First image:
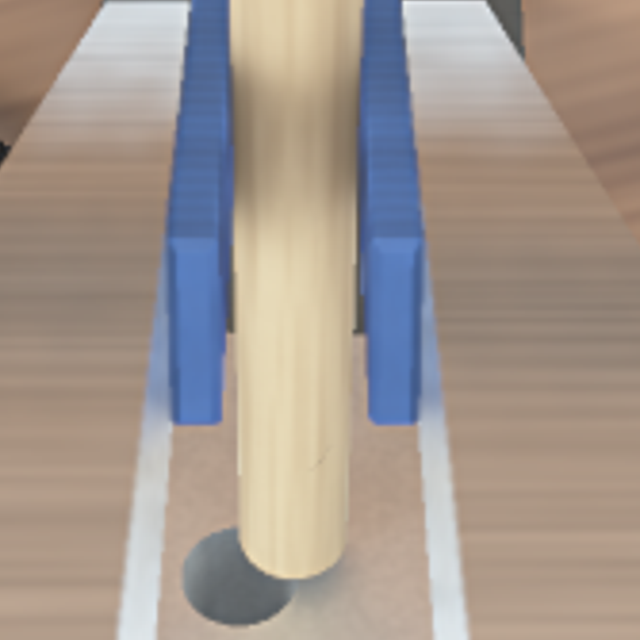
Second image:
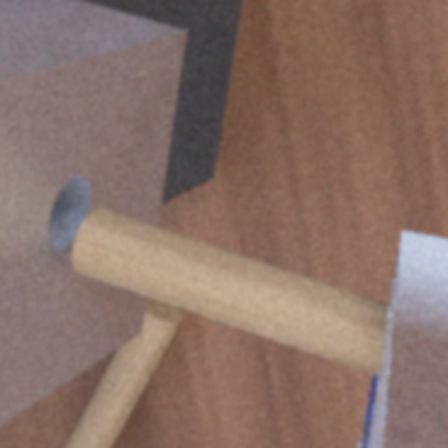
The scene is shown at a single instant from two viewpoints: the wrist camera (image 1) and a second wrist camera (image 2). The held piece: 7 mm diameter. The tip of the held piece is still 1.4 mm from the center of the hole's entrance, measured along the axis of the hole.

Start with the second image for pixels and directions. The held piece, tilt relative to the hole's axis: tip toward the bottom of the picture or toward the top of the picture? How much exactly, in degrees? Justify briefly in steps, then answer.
Tip at [90, 240]
30 mm back along its center line: [359, 331]
If it were straight, that would be at [359, 329]
The difference has a component of 1.9 px toward the bottom of the picture
At about 10.22 px/mm, that's 1.9 / 10.22 = 0.2 mm
Its back end leans asin(0.2 / 30) = 0° that way
Answer: 0°

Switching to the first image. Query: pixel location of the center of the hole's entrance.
[239, 575]

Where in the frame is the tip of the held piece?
[293, 533]

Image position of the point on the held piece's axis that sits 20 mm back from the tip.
[294, 331]

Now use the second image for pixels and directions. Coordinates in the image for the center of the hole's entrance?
[70, 211]

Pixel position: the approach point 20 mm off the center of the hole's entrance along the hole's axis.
[249, 270]

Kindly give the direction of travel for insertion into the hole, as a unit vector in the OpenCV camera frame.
[-0.93, -0.29, 0.21]

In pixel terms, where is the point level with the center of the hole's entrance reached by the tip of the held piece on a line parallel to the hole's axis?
[78, 236]

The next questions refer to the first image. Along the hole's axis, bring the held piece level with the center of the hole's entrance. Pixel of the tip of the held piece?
[293, 545]
